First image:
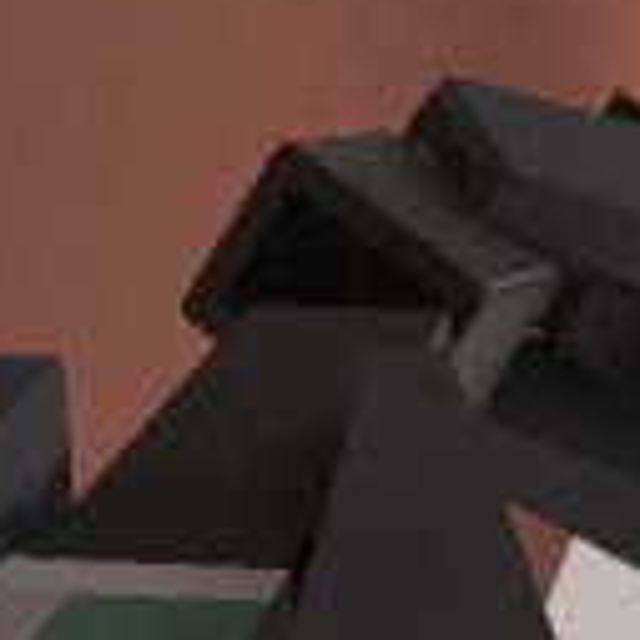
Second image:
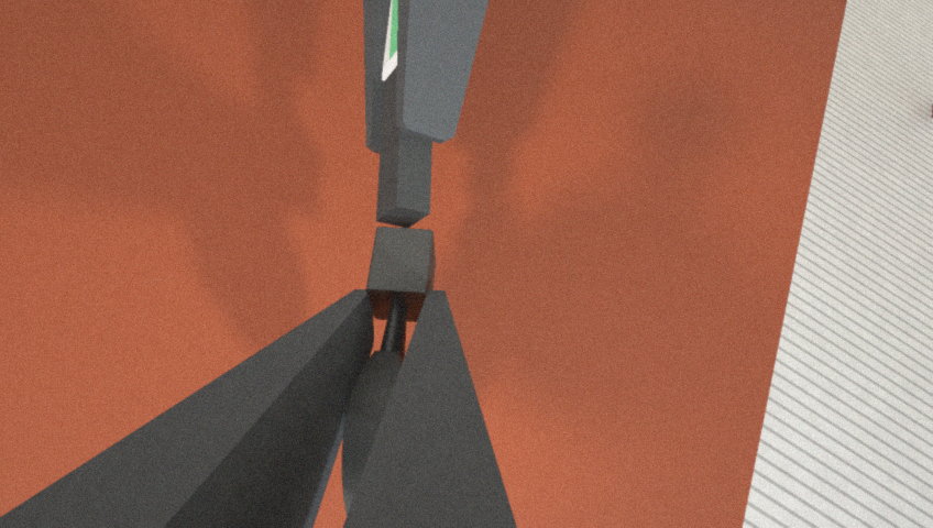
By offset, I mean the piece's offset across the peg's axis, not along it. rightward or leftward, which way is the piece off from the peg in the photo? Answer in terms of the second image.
rightward
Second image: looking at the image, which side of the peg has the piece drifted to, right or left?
right
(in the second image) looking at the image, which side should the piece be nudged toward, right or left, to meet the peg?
left
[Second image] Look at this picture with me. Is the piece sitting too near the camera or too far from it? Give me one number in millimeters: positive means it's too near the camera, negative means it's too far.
-4.4 mm
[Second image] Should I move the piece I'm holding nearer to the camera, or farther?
I should move it nearer.
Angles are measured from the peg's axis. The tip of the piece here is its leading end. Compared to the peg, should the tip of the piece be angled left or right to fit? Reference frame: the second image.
Left.
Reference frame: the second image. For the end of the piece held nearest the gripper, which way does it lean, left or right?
left
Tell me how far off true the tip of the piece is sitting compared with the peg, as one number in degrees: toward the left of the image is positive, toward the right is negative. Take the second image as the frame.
-5°
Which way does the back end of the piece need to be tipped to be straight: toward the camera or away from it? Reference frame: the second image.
The back end needs to be tipped away from the camera.
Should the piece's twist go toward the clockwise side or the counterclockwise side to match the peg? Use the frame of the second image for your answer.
clockwise
